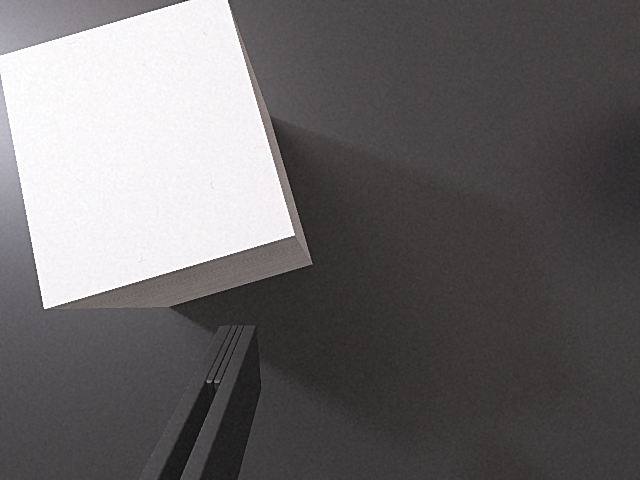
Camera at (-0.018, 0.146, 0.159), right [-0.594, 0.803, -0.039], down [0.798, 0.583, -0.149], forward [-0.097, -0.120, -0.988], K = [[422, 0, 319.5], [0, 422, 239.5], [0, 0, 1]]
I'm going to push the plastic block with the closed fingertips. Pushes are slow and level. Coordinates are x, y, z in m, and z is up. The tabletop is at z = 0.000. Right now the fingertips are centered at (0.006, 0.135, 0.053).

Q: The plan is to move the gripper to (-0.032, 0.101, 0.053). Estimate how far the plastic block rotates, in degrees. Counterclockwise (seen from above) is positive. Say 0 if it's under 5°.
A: 30
